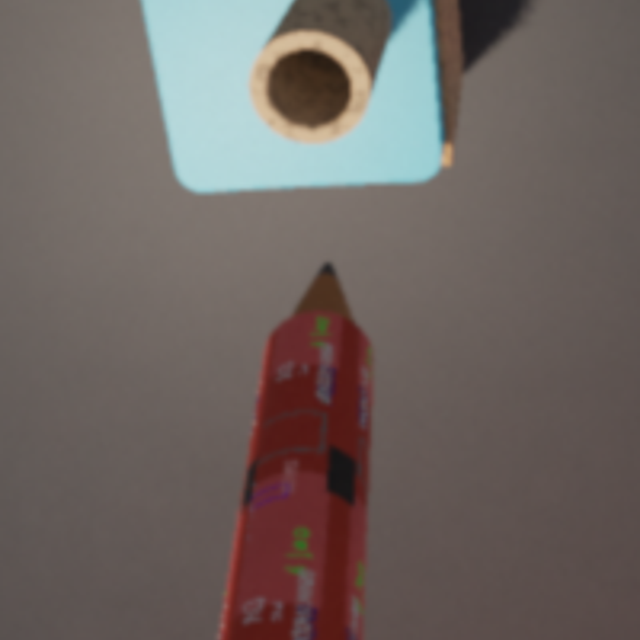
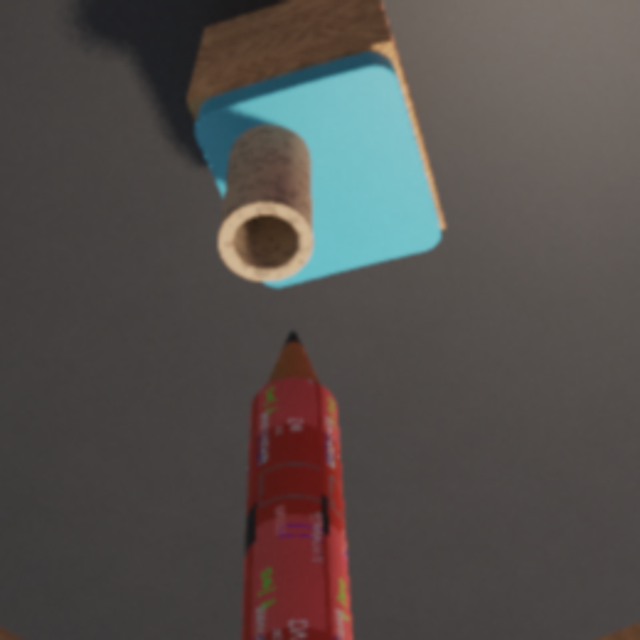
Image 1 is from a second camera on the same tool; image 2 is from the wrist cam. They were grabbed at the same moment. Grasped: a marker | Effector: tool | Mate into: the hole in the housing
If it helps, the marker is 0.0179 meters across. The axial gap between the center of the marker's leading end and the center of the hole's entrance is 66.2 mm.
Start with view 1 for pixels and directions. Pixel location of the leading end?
(328, 265)
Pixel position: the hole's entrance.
(309, 89)
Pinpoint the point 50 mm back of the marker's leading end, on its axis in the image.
(312, 426)
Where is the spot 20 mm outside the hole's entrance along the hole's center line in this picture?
(295, 119)
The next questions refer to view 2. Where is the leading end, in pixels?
(292, 334)
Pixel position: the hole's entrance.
(266, 243)
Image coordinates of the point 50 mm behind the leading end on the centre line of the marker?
(294, 470)
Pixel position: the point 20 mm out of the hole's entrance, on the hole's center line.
(264, 279)
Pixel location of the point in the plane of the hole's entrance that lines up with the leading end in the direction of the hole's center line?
(293, 199)
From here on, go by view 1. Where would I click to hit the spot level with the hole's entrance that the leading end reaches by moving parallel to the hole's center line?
(366, 135)
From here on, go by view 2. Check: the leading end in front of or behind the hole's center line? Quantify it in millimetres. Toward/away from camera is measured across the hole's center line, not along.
in front, 15.5 mm
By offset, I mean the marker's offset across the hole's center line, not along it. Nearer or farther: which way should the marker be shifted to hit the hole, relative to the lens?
Farther
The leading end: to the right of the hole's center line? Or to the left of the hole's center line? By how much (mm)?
right, 7.5 mm
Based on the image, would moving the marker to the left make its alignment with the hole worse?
No
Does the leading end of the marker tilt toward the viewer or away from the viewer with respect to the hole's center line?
away
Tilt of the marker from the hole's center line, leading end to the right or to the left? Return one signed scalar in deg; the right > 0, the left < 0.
-0.1
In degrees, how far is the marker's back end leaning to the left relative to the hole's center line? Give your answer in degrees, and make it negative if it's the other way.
-0.1
